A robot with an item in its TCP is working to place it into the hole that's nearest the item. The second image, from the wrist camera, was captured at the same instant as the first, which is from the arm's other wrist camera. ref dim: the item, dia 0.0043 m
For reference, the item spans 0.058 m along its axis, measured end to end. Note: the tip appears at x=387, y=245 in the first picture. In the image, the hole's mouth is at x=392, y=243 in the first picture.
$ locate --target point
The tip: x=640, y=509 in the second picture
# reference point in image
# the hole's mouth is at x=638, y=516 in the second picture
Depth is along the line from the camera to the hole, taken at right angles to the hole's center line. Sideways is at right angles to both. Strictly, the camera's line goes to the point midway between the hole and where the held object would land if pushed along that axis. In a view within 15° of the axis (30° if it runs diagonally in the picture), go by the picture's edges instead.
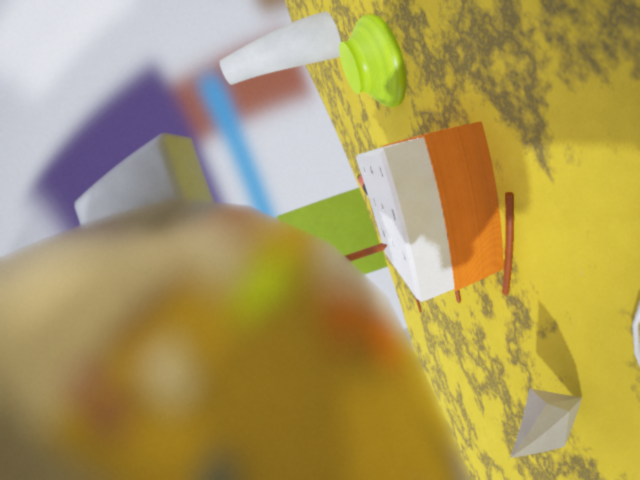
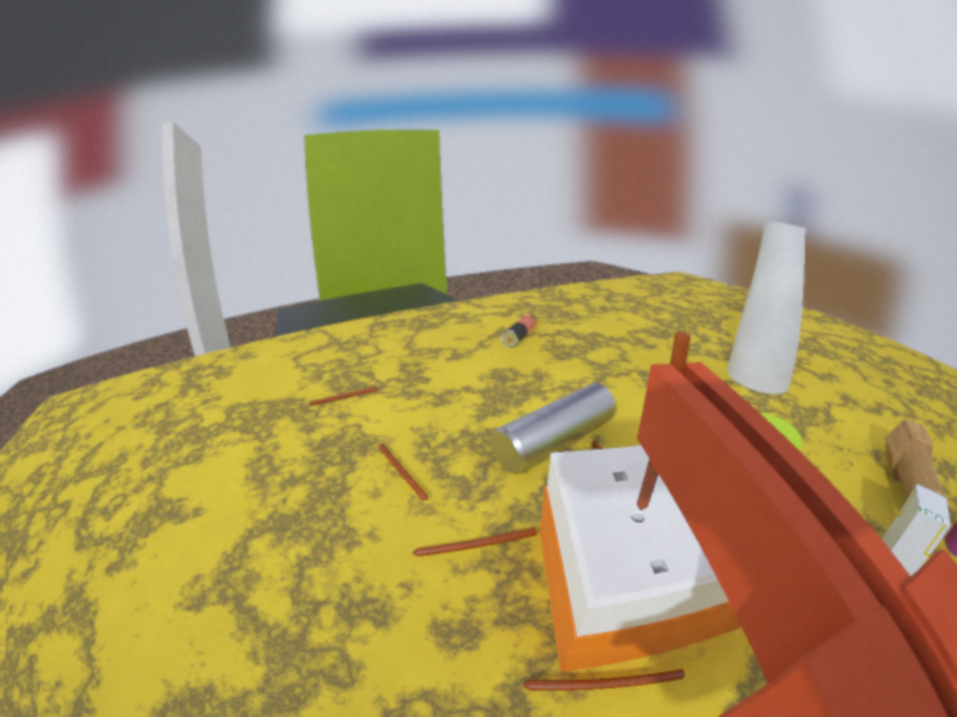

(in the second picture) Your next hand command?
It's lined up and straight, so slide it straight in.
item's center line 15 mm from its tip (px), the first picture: x=361, y=253
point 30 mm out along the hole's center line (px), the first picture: x=342, y=260
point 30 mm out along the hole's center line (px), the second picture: x=660, y=442
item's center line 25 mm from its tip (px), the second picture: x=659, y=447
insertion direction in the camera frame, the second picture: [0.03, 0.92, 0.40]
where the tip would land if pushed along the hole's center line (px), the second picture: x=638, y=516
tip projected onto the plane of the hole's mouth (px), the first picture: x=392, y=243
